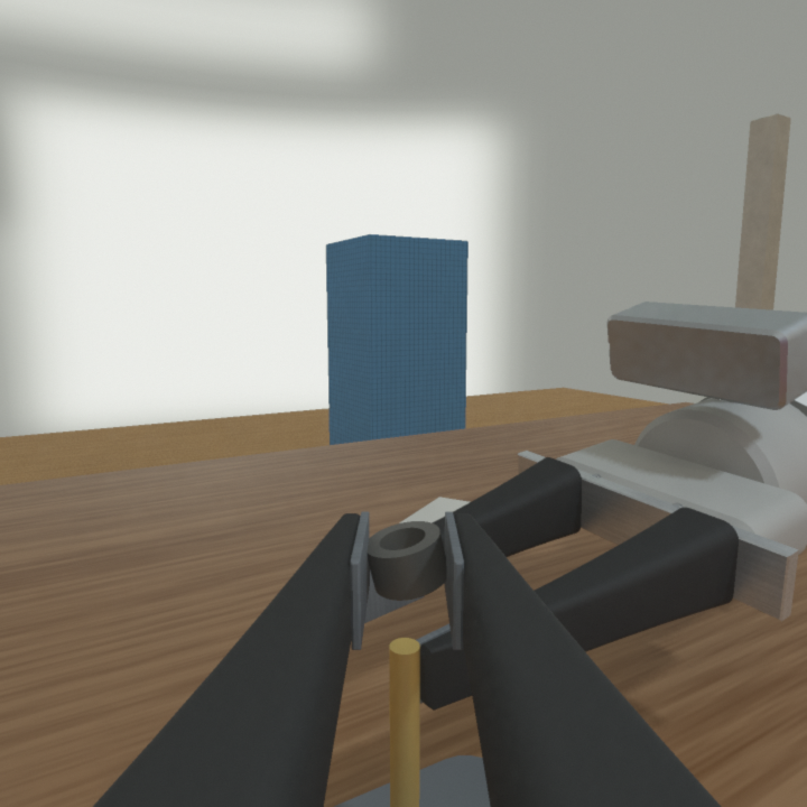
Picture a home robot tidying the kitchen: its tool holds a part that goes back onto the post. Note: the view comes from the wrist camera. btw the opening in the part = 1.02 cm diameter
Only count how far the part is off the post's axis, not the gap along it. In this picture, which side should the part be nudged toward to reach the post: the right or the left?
It should be nudged toward the left.
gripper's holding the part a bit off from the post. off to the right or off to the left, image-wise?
to the right
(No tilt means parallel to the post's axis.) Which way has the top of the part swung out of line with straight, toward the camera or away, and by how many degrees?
Toward the camera, 4°
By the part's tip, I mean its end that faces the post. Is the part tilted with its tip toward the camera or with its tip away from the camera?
It's tilted 4° with its tip away from the camera.
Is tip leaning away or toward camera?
away
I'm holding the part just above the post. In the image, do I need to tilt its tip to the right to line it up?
No
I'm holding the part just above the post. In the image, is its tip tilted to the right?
Yes
